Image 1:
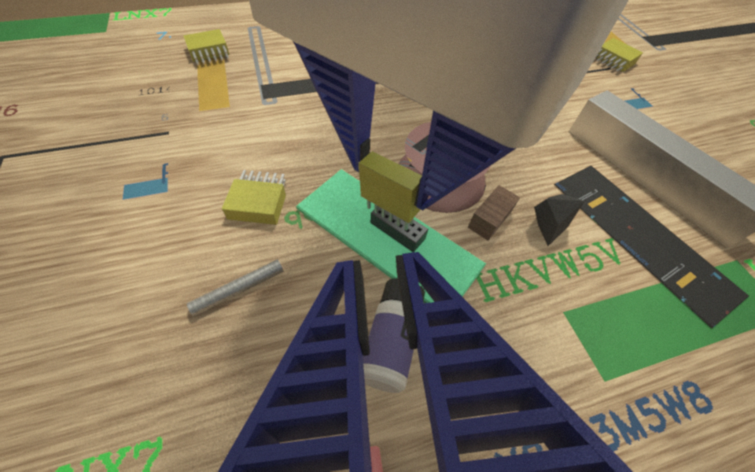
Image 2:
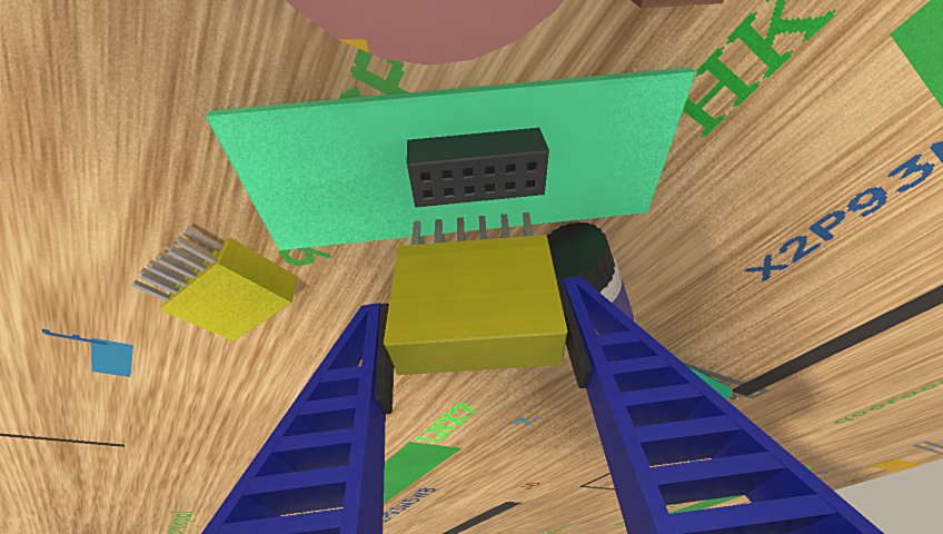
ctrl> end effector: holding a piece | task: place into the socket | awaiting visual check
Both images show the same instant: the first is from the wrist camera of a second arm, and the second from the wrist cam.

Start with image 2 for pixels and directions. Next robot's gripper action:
Swing the piece's tail end 4 deg to the right, pivoting on its leading end. Turn it 2 deg clockwise, as seen from its tail end. Shift the piece 4 mm to the right and 6 mm toward the viewer. Then slide it straight in.
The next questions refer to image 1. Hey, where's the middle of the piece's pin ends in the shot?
(389, 215)
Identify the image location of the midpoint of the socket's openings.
(399, 220)
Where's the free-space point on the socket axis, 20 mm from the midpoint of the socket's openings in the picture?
(403, 198)
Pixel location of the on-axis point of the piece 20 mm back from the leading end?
(390, 190)
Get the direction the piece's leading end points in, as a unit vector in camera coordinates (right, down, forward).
[0.01, 0.58, 0.81]
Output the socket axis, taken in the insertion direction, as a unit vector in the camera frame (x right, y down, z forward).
[-0.05, 0.55, 0.84]
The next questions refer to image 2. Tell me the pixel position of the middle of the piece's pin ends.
(472, 227)
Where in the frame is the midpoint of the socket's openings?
(479, 181)
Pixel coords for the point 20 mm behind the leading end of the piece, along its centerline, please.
(474, 292)
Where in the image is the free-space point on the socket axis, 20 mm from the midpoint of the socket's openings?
(490, 237)
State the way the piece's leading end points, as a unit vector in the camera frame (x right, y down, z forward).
[-0.02, -0.73, 0.68]
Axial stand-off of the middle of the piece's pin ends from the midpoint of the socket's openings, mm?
9 mm
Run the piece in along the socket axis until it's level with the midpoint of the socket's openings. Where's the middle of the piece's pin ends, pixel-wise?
(468, 203)
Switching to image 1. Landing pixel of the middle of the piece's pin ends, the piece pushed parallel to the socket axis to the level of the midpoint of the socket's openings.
(388, 224)
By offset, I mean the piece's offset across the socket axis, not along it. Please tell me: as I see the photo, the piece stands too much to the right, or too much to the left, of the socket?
Too much to the left
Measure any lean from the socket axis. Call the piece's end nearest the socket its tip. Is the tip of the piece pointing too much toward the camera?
Yes
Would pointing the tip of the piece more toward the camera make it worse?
Yes
